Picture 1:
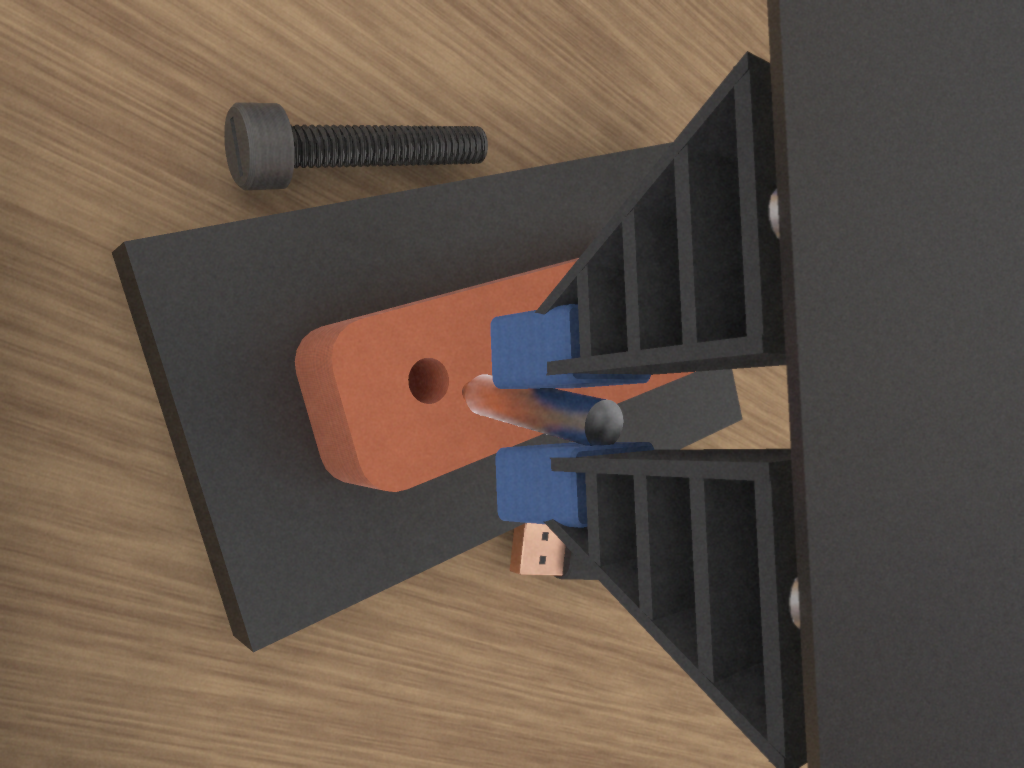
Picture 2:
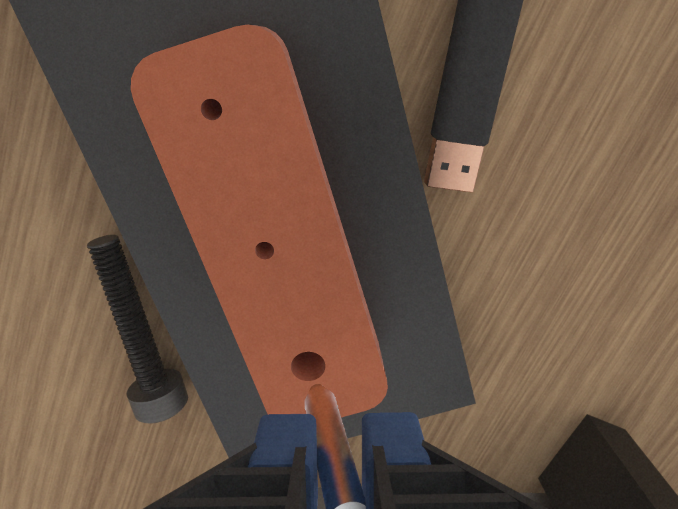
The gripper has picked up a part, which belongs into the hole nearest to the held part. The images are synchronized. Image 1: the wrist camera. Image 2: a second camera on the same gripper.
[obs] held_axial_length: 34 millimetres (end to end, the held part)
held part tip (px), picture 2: [317, 390]
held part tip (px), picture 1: [470, 391]
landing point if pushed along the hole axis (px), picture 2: [316, 360]
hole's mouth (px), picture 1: [428, 380]
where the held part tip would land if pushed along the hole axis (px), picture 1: [436, 392]
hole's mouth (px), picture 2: [308, 366]

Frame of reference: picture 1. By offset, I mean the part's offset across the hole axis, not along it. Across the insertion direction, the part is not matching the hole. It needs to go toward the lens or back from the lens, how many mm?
Toward the lens, 1.5 mm.

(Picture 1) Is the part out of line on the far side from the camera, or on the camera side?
On the far side from the camera, 1.5 mm.
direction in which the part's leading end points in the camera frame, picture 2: [-0.18, -0.37, 0.91]
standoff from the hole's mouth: 11.5 mm
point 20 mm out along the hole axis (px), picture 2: [308, 423]

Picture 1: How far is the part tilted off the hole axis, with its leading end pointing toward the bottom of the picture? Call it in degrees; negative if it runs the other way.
-8
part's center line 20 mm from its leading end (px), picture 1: [542, 409]

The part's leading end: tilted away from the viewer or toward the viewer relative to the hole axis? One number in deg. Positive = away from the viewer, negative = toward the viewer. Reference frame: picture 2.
0

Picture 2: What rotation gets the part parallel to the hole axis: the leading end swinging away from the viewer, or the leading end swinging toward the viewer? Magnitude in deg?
0°

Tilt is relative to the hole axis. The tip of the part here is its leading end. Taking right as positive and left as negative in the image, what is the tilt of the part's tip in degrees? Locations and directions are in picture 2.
-8°
